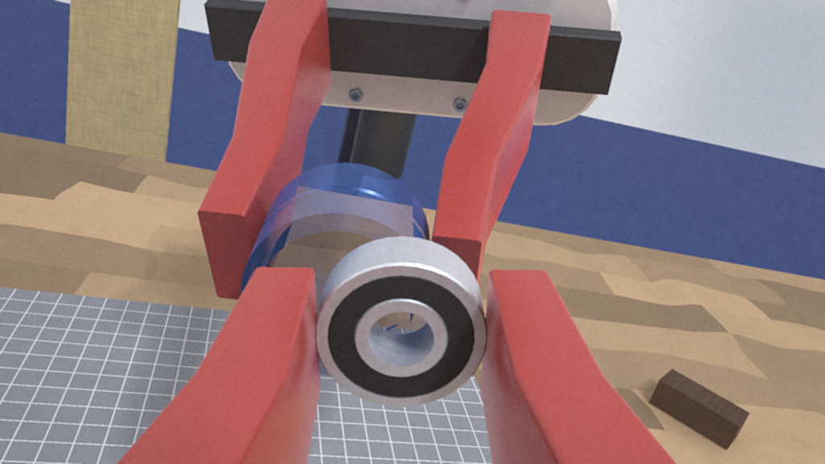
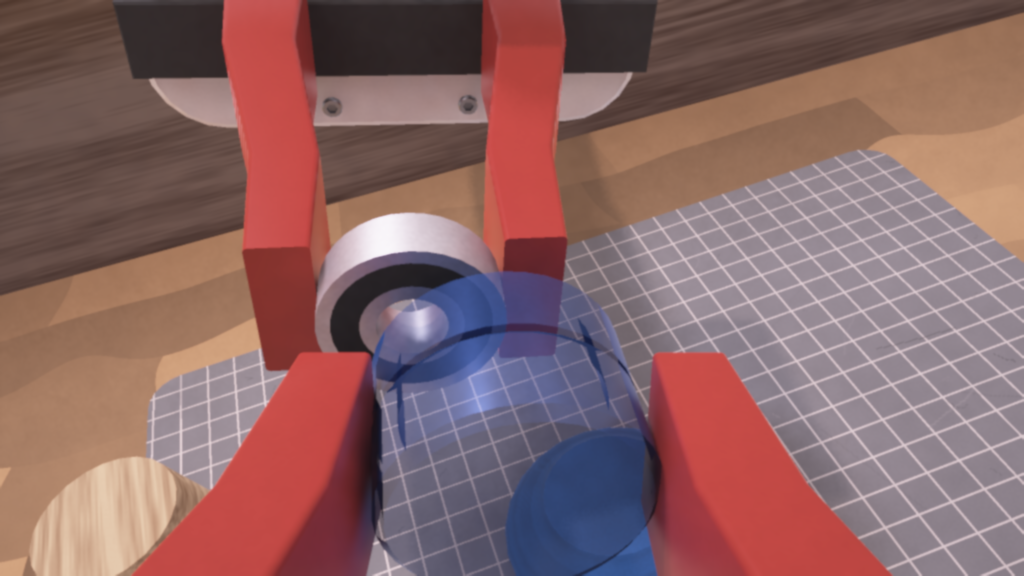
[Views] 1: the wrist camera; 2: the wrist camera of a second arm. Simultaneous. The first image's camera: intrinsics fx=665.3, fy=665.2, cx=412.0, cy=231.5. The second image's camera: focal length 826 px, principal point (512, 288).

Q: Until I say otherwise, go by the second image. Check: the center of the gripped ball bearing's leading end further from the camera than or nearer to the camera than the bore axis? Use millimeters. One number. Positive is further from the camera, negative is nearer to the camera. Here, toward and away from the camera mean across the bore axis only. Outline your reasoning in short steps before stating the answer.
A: The second image: leading end at (412, 327), bore at (496, 370)
The first image: leading end at (401, 308), bore at (338, 300)
Let g be the gap along the axis, d the offset away from the second image's camera, and s the offset to the right in the second image
s ≈ -10.9 mm
In the second image it looks 8.0 mm out along the axis: 0.7 g - 0.71 d - 0.05 s = 8.0
In the first image it looks -0.1 mm out along the axis: 0.55 g + 0.83 d + 0.07 s = -0.1
Solving: g = 6.9 mm, d = -3.7 mm
Final answer: -3.7
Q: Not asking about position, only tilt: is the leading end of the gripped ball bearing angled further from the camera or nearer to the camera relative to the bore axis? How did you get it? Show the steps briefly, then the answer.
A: Leading end at (412, 327)
10 mm back along its center line: (410, 281)
If it were straight, that would be at (409, 283)
The difference has a component of 1.4 px nearer to the camera
At about 5.33 px/mm, that's 1.4 / 5.33 = 0.3 mm
Its rear end leans asin(0.3 / 10) = 2° that way, so its leading end points further from the camera
Final answer: Further
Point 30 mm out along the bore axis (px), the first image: (319, 421)
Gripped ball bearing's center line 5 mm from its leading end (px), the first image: (401, 325)
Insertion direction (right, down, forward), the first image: [-0.01, -0.46, 0.89]
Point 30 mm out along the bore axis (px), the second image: (475, 244)
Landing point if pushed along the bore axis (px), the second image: (414, 360)
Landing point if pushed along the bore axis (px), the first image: (401, 286)
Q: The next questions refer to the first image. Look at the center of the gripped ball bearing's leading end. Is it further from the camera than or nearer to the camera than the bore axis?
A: Nearer
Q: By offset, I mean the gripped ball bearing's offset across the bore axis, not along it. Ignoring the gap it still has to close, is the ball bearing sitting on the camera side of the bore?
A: Yes
